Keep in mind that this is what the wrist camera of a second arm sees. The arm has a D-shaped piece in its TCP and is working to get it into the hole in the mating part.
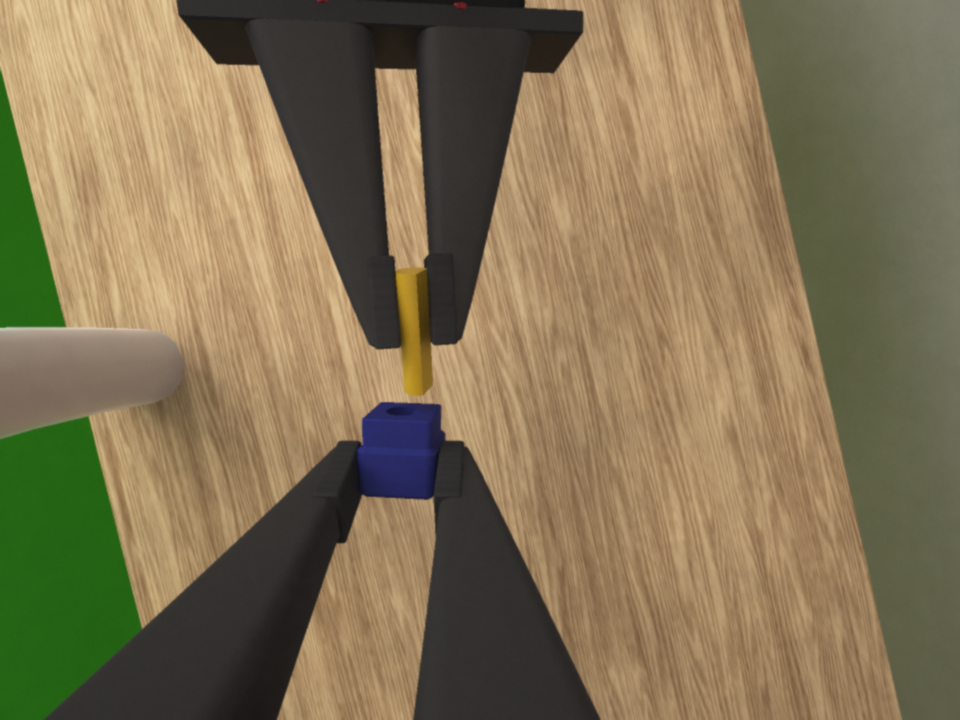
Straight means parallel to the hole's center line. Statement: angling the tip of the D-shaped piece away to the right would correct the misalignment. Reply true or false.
false
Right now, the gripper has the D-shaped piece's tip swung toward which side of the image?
Right
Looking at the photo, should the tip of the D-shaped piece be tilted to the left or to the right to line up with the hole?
To the left.
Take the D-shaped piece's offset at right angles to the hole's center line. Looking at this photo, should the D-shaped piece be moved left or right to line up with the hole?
It should be moved left.
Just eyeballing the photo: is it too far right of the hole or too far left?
It's too far right.
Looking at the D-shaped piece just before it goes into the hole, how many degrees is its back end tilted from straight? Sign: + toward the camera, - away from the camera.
+12°
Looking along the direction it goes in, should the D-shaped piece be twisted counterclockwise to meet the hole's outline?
Yes.
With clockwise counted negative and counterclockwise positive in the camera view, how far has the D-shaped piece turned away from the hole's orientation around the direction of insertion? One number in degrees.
-13°
